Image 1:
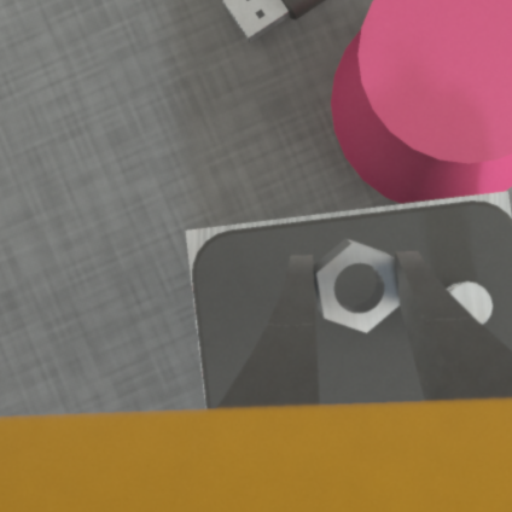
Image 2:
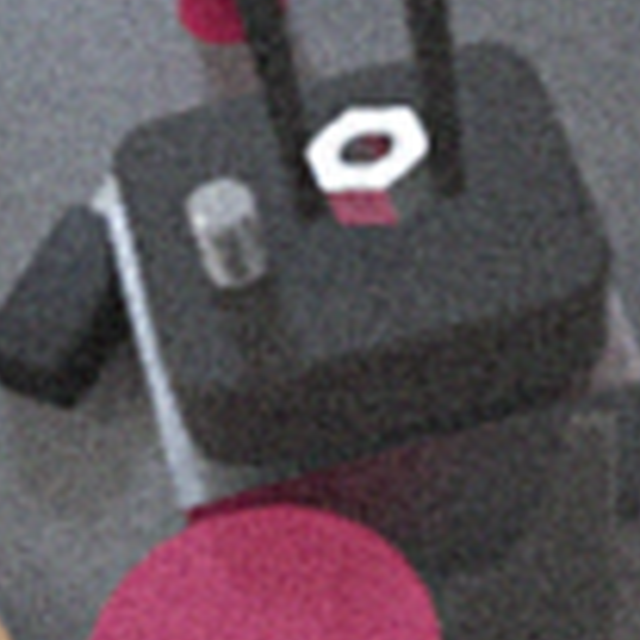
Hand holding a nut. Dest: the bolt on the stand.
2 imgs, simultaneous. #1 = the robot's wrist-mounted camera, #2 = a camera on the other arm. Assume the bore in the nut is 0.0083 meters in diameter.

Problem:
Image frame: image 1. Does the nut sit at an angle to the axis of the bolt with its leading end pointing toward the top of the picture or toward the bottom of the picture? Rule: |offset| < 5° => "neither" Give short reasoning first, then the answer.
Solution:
Leading end at [352, 281]
10 mm back along its center line: [363, 291]
If it were straight, that would be at [353, 279]
The difference has a component of 12.1 px toward the bottom of the picture
At about 6.36 px/mm, that's 12.1 / 6.36 = 1.9 mm
Its tail end leans asin(1.9 / 10) = 11° that way, so its leading end points toward the top of the picture
Answer: up

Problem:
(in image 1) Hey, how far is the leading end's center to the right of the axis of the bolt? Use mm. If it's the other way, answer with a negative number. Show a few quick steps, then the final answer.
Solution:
Leading end at [352, 281], bolt at [469, 305]
Gap along the axis ≈ 2.9 mm
Pushed straight on, it lands at [351, 281]
Its miss has a component of 117.3 px to the left
Scale that way ≈ 5.91 px/mm
Offset = 117.3 / 5.91 = 19.8 mm
Answer: -19.8

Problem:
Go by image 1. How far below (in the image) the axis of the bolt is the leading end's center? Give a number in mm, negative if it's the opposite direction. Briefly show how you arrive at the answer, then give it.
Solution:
Leading end at [352, 281], bolt at [469, 305]
Gap along the axis ≈ 2.9 mm
Pushed straight on, it lands at [351, 281]
Its miss has a component of 23.4 px toward the top of the picture
Scale that way ≈ 5.9 px/mm
Offset = 23.4 / 5.9 = 4.0 mm
Answer: -4.0

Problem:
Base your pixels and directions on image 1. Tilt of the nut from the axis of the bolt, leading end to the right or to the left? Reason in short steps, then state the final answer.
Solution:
Leading end at [352, 281]
10 mm back along its center line: [363, 291]
If it were straight, that would be at [353, 279]
The difference has a component of 9.2 px to the right
At about 6.37 px/mm, that's 9.2 / 6.37 = 1.4 mm
Its tail end leans asin(1.4 / 10) = 8° that way, so its leading end points to the left
Answer: left
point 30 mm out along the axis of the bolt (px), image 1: [500, 304]
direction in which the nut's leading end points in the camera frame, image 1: [-0.12, -0.13, 0.98]
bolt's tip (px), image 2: [221, 203]
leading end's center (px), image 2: [380, 189]
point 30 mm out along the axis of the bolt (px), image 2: [176, 36]
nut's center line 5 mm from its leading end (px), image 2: [370, 159]
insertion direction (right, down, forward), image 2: [-0.02, 0.54, 0.84]
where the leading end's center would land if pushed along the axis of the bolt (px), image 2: [383, 203]

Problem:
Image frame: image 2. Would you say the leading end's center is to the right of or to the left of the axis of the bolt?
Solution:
right

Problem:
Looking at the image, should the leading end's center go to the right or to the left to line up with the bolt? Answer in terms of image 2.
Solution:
left
